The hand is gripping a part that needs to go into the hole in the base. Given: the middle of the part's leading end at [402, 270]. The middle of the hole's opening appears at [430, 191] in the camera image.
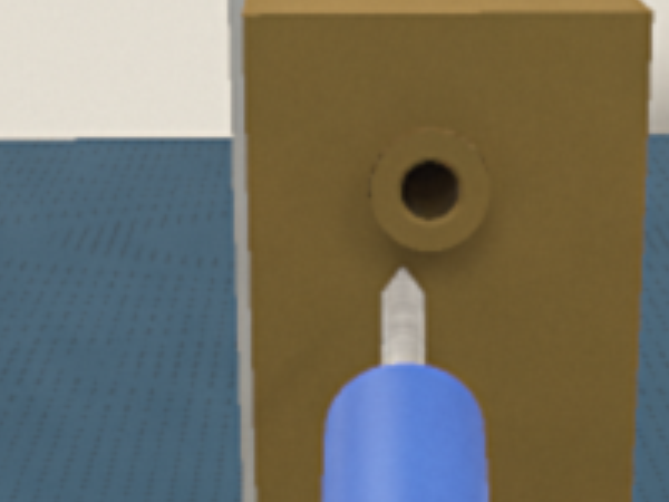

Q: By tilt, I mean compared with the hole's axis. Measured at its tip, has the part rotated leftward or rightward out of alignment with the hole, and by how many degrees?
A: Rightward, 2°
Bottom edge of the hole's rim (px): [430, 221]
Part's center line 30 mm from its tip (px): [405, 456]
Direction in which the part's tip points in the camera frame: [0.00, -0.61, 0.79]
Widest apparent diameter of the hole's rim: 60 px
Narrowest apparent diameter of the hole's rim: 58 px
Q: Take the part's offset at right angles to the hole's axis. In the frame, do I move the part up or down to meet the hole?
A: up
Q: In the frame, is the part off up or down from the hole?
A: down
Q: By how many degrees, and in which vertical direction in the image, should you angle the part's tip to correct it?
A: 13° down
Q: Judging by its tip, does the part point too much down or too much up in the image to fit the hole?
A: up
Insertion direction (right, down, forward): [-0.03, -0.41, 0.91]
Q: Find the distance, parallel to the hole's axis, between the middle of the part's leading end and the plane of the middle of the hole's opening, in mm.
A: Hard to tell when looking along the axis: about 0 to 15 mm. A side view would help.
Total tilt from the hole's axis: 14°
